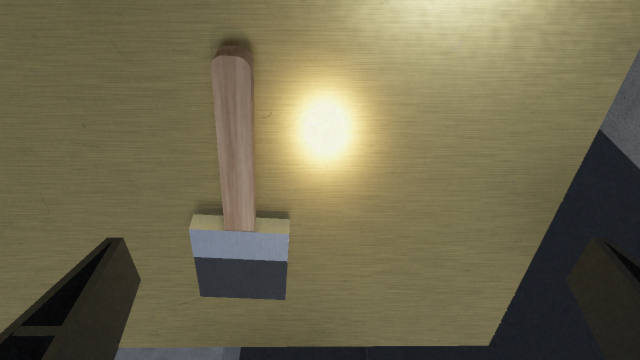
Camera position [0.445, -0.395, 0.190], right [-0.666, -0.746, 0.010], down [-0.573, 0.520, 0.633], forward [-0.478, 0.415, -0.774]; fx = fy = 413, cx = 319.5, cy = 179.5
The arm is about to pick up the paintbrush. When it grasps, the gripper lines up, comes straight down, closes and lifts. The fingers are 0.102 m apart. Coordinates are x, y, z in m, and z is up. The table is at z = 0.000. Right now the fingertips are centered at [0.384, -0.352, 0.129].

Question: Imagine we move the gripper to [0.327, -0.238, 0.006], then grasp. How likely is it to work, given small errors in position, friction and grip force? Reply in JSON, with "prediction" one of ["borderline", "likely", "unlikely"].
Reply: {"prediction": "likely"}
